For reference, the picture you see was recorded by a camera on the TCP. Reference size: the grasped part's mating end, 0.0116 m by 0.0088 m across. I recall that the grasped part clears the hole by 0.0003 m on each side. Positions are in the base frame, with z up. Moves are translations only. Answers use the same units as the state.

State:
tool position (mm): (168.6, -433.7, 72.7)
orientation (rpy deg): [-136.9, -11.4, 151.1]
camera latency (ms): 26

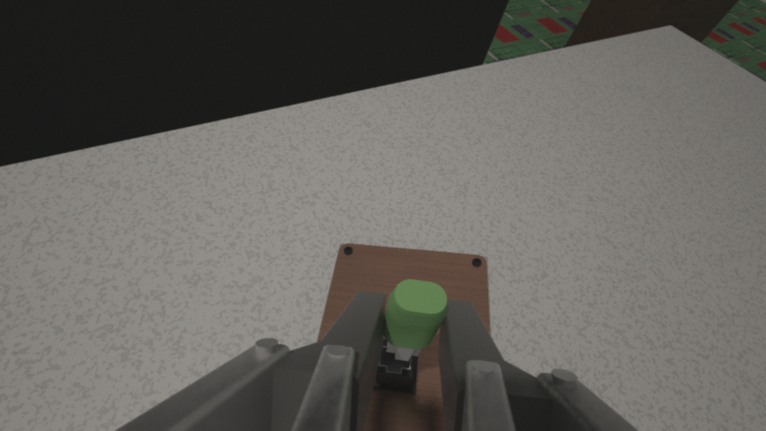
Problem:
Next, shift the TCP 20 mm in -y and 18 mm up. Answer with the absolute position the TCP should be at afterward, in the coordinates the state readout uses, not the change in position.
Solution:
(168.6, -453.7, 90.7)
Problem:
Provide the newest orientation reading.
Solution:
[-136.9, -11.4, 151.1]
